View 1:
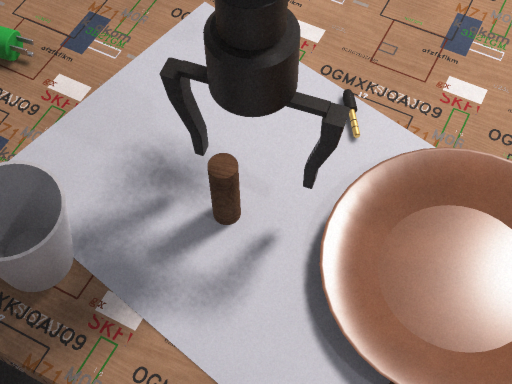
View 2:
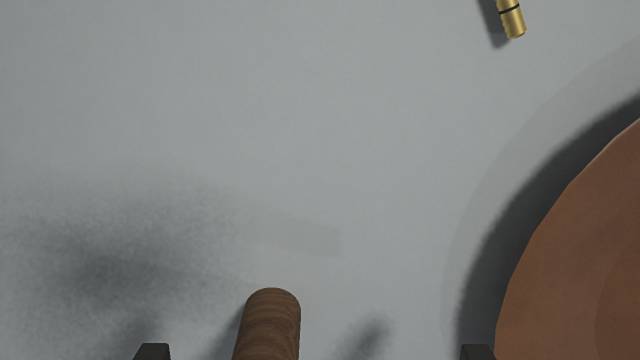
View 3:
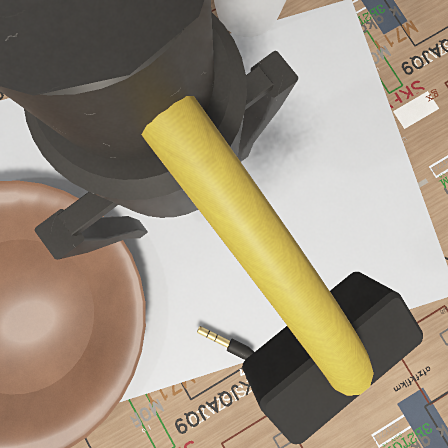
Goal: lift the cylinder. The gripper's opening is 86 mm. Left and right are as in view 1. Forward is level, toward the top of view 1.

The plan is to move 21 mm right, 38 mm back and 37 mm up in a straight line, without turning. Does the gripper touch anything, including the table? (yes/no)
yes
